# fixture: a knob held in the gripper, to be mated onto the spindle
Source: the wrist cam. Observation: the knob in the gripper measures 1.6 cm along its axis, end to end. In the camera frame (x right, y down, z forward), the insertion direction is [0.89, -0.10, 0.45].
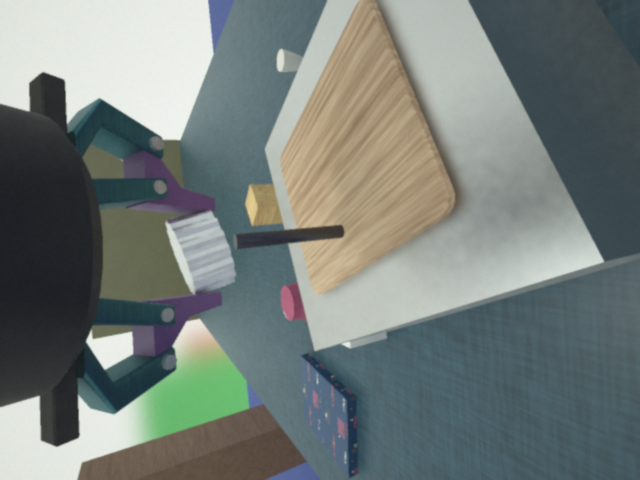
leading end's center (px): [219, 246]
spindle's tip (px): [235, 241]
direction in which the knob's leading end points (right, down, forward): [0.83, -0.33, 0.45]
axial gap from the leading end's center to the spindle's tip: 6.2 mm
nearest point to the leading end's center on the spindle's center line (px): [219, 243]
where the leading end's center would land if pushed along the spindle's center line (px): [234, 244]
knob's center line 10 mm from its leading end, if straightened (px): [193, 248]

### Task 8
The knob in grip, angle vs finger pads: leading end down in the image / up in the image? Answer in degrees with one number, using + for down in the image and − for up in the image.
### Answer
-17

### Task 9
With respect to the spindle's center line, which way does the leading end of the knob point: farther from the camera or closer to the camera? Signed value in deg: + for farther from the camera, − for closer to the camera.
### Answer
+1

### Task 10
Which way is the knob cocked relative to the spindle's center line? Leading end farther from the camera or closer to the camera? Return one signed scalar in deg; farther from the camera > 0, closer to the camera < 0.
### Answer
+1
